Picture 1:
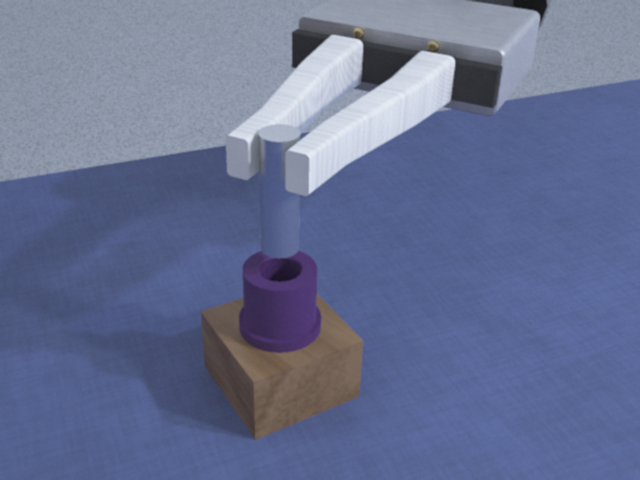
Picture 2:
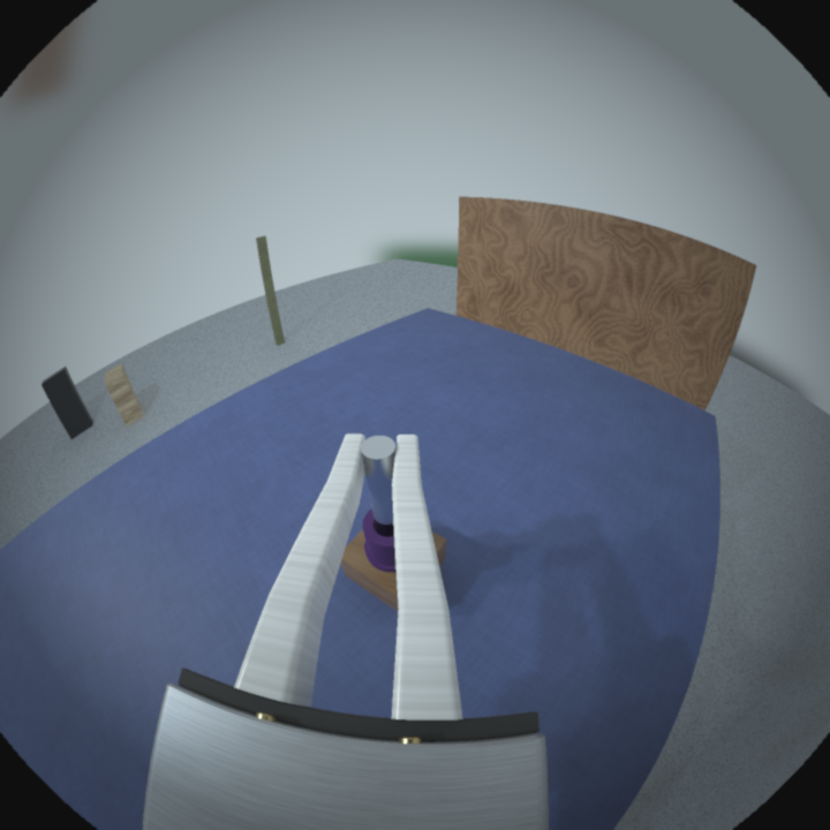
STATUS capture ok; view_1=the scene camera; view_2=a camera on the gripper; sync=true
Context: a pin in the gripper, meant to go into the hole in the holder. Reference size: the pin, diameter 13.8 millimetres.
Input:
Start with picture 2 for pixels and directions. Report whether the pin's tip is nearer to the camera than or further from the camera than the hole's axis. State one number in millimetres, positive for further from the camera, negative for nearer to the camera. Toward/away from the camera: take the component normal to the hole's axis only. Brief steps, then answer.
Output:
Picture 2: tip at (387, 512), hole at (388, 523)
Picture 1: tip at (279, 247), hole at (279, 268)
Let g be the gap along the axis, d the offset away from picture 2's camera, and s the offset to the right in picture 2
s ≈ 0.0 mm
In picture 2 it looks 5.4 mm out along the axis: 0.56 g + 0.83 d = 5.4
In picture 1 it looks 7.5 mm out along the axis: 0.82 g - 0.54 d + 0.17 s = 7.5
Solving: g = 9.3 mm, d = 0.2 mm
=> 0.2

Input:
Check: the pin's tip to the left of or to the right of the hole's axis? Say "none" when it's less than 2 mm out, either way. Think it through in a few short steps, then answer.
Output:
Tip at (387, 512), hole at (388, 523)
Gap along the axis ≈ 9.3 mm
Pushed straight in, it lands at (388, 523)
Its miss has a component of 0.1 px to the left
Scale that way ≈ 1.94 px/mm
Offset = 0.1 / 1.94 = 0.1 mm
=> none

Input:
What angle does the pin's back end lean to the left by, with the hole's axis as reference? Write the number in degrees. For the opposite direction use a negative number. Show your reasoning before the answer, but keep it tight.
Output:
Tip at (387, 512)
30 mm back along its center line: (381, 472)
If it were straight, that would be at (381, 472)
The difference has a component of 0.0 px to the left
At about 2.33 px/mm, that's 0.0 / 2.33 = 0.0 mm
Its back end leans asin(0.0 / 30) = 0° that way
=> 0
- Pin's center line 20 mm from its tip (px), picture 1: (279, 198)
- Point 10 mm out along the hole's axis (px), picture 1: (279, 245)
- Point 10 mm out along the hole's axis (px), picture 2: (387, 512)
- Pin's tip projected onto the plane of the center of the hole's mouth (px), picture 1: (279, 268)
